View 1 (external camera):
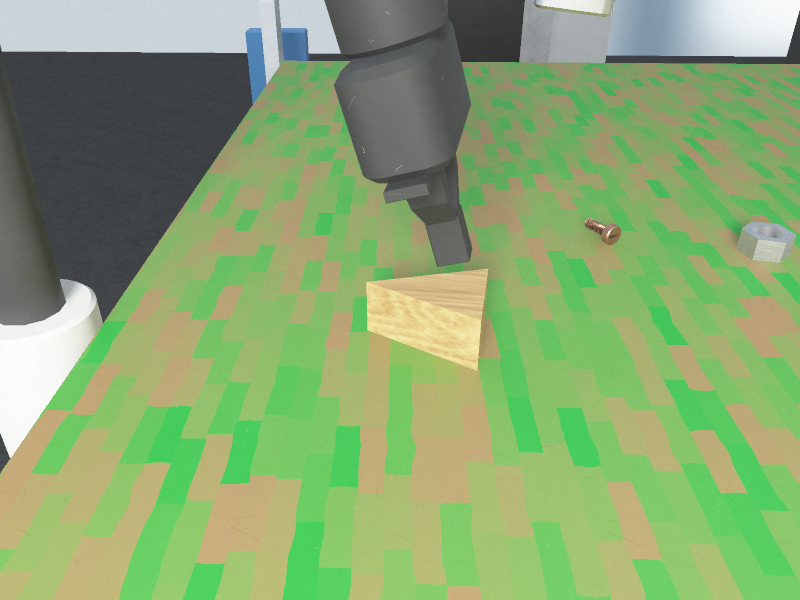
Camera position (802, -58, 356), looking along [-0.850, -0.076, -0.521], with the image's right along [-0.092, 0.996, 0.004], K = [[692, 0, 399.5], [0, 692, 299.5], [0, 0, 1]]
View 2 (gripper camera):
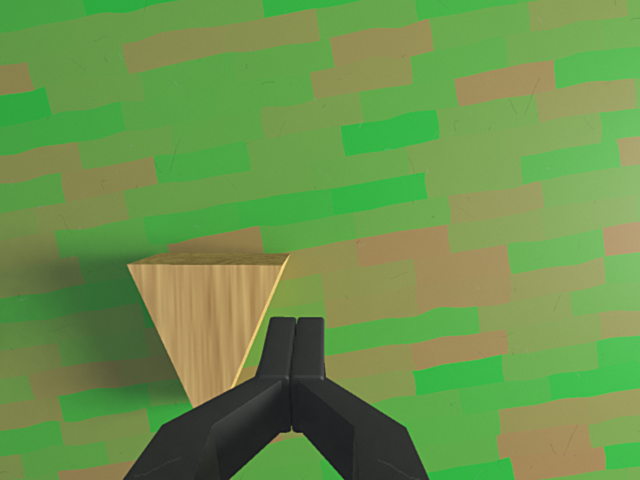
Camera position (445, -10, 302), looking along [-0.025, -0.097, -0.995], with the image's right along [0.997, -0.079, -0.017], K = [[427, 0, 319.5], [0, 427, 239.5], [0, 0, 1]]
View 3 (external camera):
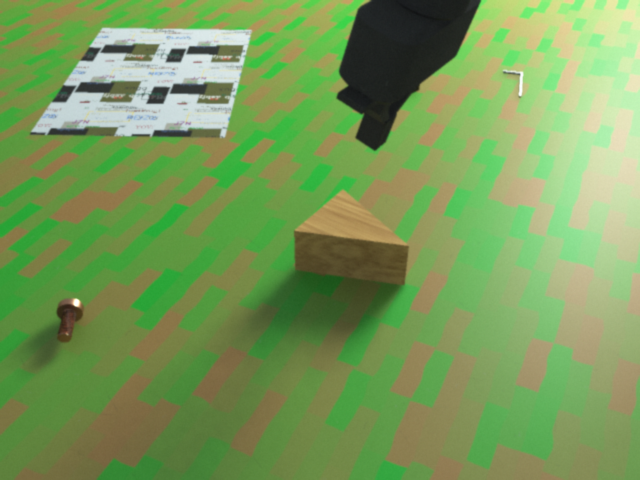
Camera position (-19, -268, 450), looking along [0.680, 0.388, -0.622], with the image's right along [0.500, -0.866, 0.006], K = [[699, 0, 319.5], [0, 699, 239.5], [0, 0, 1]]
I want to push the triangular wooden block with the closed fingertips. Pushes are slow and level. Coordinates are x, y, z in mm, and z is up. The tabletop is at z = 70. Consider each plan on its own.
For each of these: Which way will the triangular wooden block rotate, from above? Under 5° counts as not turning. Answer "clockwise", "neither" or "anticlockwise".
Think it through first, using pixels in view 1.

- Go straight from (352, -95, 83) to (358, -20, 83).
Center of mass: (443, 313)
Path: (404, 296) to (503, 305)
Looking along the push, its line passes 30 mm left of the center of mass.
Pushing on the left turns it clockwise.
Answer: clockwise

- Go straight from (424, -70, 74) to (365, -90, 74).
Center of mass: (443, 313)
Path: (431, 365) to (409, 316)
Looking along the push, its line passes 18 mm left of the center of mass.
Pushing on the left turns it clockwise.
Answer: clockwise

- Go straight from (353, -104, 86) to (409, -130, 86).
Center of mass: (443, 313)
Path: (392, 294) to (346, 334)
Looking along the push, its line passes 50 mm right of the center of mass.
Pushing on the right turns it counterclockwise.
Answer: anticlockwise

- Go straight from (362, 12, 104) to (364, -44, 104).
Center of mass: (443, 313)
Path: (551, 286) to (473, 284)
Looking along the push, its line passes 20 mm right of the center of mass.
Pushing on the right turns it counterclockwise.
Answer: anticlockwise
